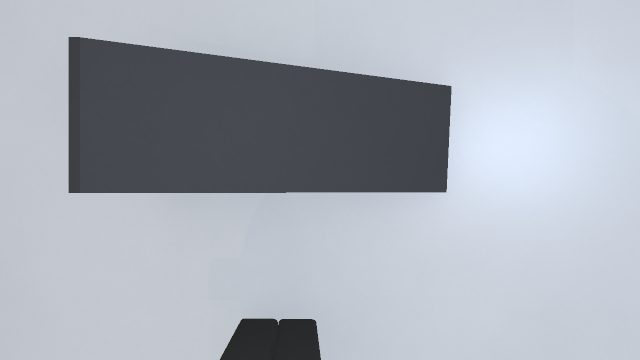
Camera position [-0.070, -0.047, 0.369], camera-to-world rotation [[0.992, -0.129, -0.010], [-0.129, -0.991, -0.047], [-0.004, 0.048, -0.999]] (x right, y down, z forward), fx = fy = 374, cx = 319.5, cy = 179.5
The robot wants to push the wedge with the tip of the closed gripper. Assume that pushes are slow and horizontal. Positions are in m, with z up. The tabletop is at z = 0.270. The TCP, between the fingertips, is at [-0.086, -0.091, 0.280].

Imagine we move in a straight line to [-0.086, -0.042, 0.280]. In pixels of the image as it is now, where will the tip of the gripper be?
[252, 150]

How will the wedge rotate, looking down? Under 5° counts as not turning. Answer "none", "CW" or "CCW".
none

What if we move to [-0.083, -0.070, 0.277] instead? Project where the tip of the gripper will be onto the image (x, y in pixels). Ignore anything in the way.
[281, 263]

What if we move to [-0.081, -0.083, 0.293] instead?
[291, 342]
